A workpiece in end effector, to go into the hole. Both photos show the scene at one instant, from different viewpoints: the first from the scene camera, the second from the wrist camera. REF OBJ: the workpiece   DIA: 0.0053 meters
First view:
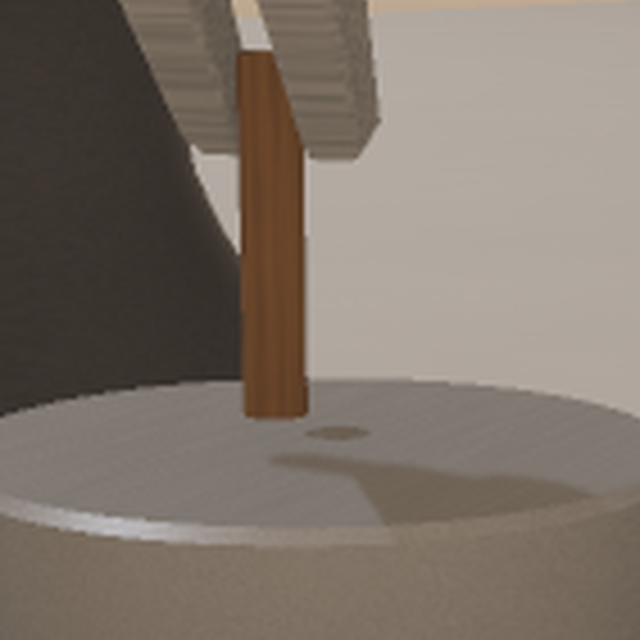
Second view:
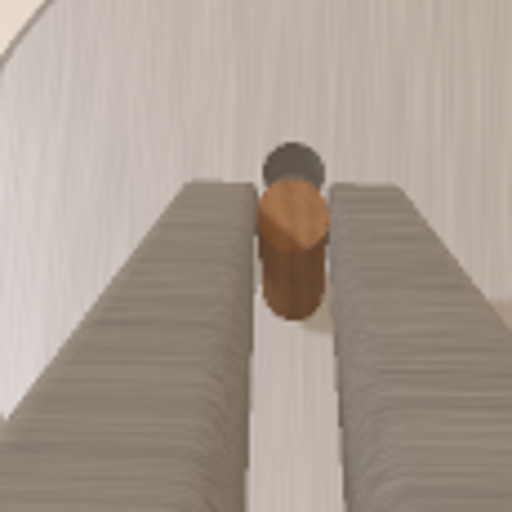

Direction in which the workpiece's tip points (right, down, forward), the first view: [0.00, 0.95, 0.31]
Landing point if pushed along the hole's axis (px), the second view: (293, 297)
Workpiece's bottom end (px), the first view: (276, 413)
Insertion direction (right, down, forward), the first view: [0.00, 0.95, 0.31]

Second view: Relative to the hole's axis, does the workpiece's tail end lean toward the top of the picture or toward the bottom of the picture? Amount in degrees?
0°
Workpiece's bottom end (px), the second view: (292, 289)

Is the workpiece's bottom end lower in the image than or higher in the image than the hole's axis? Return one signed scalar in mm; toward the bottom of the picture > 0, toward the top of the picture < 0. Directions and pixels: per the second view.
11.0

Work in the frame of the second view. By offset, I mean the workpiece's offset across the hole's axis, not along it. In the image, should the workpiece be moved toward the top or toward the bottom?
Top
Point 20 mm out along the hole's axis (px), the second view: (293, 114)
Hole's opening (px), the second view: (293, 173)
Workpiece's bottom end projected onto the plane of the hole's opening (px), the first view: (276, 457)
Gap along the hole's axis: 3.7 mm
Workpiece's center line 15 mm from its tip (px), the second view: (292, 254)
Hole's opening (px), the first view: (338, 433)
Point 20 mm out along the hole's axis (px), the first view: (335, 200)

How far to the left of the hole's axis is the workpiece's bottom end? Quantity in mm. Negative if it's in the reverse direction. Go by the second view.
0.7

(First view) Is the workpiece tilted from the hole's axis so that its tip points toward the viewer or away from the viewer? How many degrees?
0°
